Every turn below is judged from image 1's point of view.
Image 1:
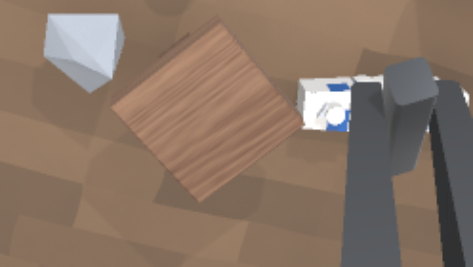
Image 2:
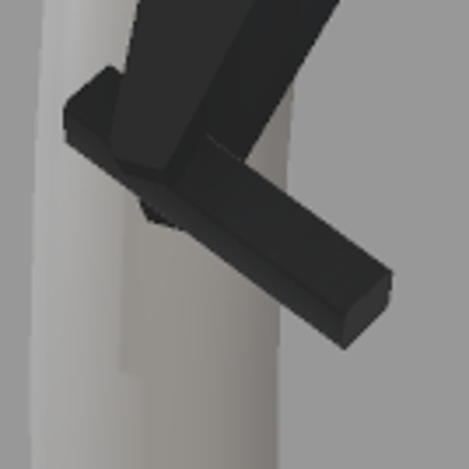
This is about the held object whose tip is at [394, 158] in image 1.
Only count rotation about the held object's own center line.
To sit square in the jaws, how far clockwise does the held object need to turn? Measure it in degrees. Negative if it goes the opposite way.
16
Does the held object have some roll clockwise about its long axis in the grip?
No
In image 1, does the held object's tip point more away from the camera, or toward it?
Away
